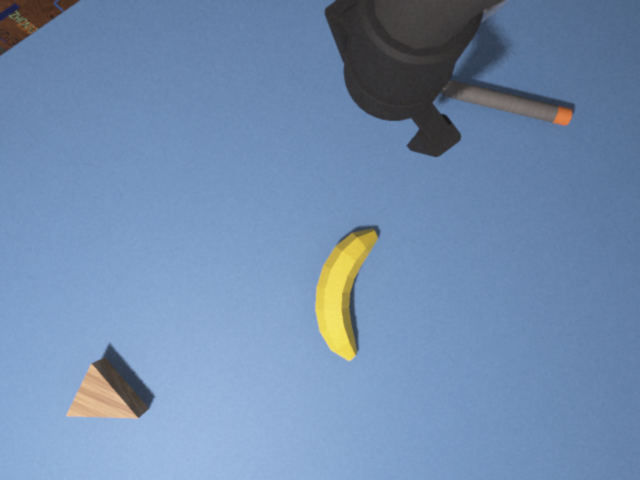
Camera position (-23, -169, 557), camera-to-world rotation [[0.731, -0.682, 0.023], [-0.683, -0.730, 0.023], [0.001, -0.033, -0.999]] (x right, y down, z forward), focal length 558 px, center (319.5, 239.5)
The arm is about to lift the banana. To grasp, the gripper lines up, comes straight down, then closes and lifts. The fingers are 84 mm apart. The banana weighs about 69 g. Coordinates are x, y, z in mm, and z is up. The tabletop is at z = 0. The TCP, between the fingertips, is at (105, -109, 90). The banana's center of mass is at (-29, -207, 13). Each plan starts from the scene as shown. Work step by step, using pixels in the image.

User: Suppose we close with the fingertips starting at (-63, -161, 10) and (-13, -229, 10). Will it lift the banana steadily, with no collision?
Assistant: Open fingertips: (283, 280) and (368, 296)
Their height above the table: 10 mm
Way in: clear.
The fingers overlap it by 18 mm from their tips.
Width at the pads: 32 mm
Once gripped, the pads press on it head-on.
Weight: about 69 g
Center of mass: (340, 291), 7 mm horizontally from the middle of where it's gripped
The pads can hold that.
Answer: Yes

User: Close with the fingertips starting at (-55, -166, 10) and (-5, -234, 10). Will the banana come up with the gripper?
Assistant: Open fingertips: (293, 278) and (377, 294)
Their height above the table: 10 mm
Way in: clear.
The fingers overlap it by 18 mm from their tips.
Width at the pads: 33 mm
Once gripped, the pads press on it head-on.
Weight: about 69 g
Center of mass: (340, 291), 7 mm horizontally from the middle of where it's gripped
The pads can hold that.
Answer: Yes

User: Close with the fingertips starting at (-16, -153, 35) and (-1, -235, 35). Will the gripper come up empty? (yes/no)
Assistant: Open fingertips: (312, 240) and (384, 294)
Their height above the table: 35 mm
Way in: clear.
Between the pads: nothing. They close 7 mm short of it.
Answer: yes

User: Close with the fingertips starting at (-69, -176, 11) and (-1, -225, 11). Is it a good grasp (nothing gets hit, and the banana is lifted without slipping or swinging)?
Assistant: Open fingertips: (289, 295) and (374, 285)
Their height above the table: 11 mm
Way in: clear.
The fingers overlap it by 18 mm from their tips.
Width at the pads: 36 mm
Once gripped, the pads press on it about 10° from head-on.
Weight: about 69 g
Center of mass: (340, 291), 7 mm horizontally from the middle of where it's gripped
The pads can hold that.
Answer: Yes.

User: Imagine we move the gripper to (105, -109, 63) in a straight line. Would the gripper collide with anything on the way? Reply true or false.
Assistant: Path of the gripper's tip: (381, 102) to (377, 111)
Height above the table: 90 mm to 63 mm
Nothing is in the way.
Answer: false
